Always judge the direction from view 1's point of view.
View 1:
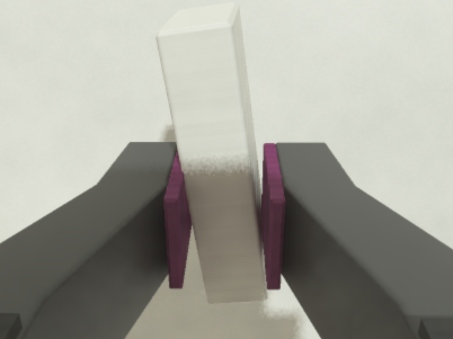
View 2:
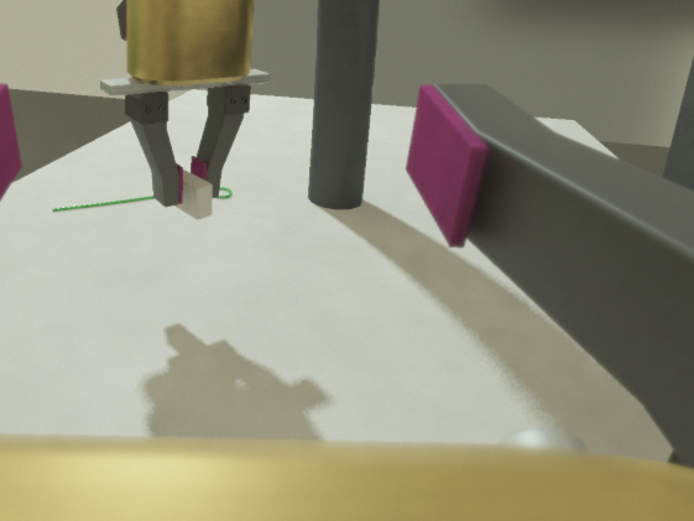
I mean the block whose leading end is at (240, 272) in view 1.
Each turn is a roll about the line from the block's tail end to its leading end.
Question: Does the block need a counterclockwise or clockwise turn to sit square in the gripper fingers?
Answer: counterclockwise
